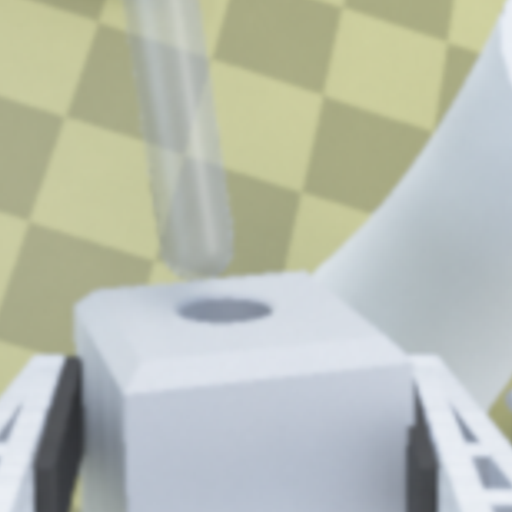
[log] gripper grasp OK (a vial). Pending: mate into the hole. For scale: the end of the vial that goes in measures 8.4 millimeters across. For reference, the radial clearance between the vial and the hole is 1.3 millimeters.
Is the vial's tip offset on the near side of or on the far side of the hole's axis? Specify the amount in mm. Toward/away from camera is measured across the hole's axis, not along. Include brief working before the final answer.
Tip at (202, 278), hole at (224, 307)
Gap along the axis ≈ 3.2 mm
Pushed straight in, it lands at (202, 305)
Its miss has a component of 2.8 px to the far side
Scale that way ≈ 2.56 px/mm
Offset = 2.8 / 2.56 = 1.1 mm
=> 1.1 mm to the far side
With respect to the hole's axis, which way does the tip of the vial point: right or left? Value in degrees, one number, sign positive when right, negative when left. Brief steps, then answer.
Tip at (202, 278)
30 mm back along its center line: (163, 19)
If it were straight, that would be at (196, 16)
The difference has a component of 33.0 px left
At about 9.01 px/mm, that's 33.0 / 9.01 = 3.7 mm
Its tail end leans asin(3.7 / 30) = 7° that way, so its tip points right
=> 7
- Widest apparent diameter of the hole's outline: 95 px
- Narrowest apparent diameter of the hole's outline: 28 px
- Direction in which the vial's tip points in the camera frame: [0.14, 0.98, 0.16]
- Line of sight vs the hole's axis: 73°
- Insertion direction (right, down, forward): [0.02, 0.99, 0.17]
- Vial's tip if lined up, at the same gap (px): (224, 280)
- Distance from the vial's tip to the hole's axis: 2.8 mm
